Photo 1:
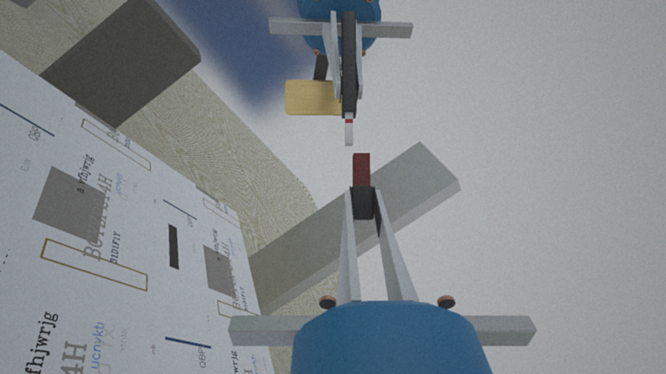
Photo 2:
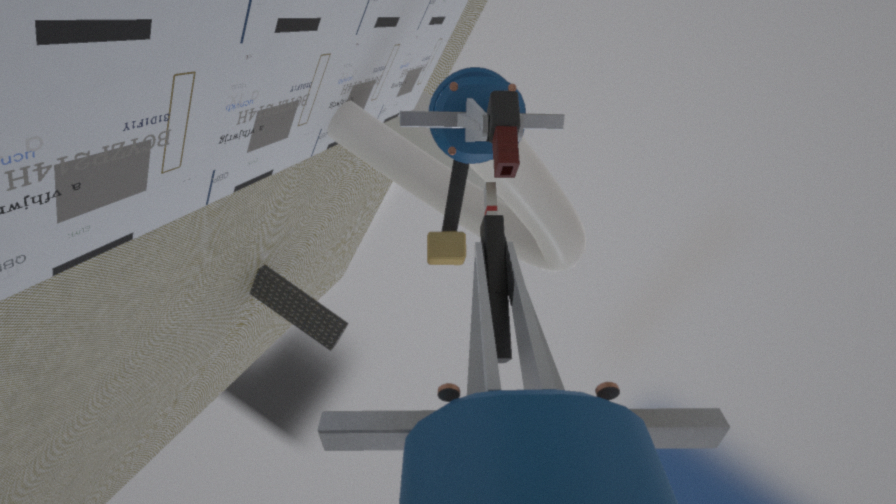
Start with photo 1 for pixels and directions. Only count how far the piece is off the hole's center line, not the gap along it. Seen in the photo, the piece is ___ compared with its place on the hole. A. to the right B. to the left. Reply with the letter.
B

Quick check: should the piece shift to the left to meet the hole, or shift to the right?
It should shift to the right.

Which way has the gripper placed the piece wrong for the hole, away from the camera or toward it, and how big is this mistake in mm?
Toward the camera, 4.8 mm.

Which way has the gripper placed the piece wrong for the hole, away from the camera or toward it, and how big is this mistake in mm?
Toward the camera, 4.8 mm.
